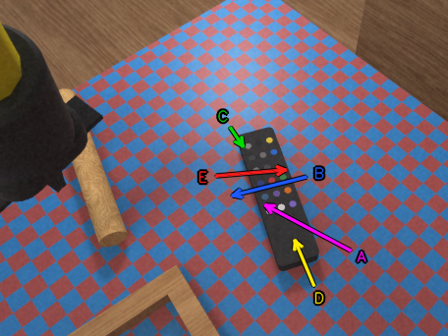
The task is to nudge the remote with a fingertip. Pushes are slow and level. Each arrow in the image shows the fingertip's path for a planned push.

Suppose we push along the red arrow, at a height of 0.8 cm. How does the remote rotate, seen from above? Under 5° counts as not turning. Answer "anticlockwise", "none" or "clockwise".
clockwise
